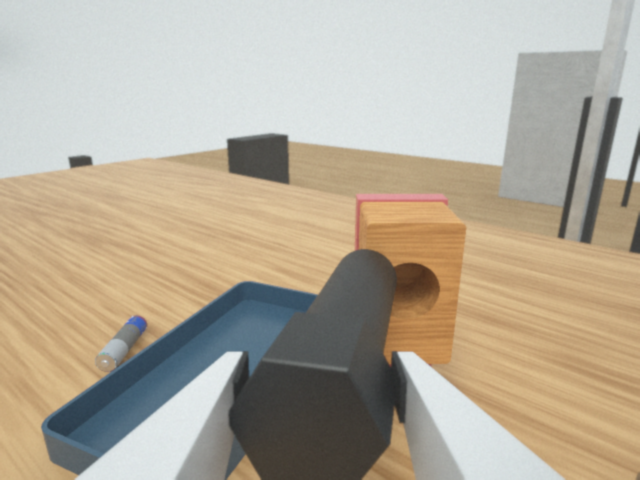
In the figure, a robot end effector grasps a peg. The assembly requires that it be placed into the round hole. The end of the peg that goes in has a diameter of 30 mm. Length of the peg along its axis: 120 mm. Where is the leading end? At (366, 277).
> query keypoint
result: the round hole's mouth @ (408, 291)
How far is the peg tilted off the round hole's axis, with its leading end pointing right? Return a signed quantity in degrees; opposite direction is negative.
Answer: 10
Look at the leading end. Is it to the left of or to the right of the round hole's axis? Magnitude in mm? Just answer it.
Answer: 18 mm left
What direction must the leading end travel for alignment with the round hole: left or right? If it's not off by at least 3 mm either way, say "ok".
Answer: Right
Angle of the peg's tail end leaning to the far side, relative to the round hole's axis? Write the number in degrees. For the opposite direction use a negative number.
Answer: -11
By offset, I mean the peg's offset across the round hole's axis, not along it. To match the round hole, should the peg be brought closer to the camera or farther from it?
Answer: Farther
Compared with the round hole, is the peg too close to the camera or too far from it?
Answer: Too close
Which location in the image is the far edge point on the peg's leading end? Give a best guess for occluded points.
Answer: (373, 302)
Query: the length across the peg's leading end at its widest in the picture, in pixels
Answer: 53
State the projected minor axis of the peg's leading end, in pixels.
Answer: 50
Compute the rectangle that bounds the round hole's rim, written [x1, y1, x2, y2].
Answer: [376, 262, 439, 318]
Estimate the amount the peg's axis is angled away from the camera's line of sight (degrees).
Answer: 19
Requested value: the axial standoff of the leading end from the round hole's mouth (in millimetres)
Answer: 3
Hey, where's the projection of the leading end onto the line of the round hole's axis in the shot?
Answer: (409, 294)
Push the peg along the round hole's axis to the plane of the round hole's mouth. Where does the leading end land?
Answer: (365, 274)
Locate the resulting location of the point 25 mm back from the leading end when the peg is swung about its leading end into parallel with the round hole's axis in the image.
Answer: (371, 301)
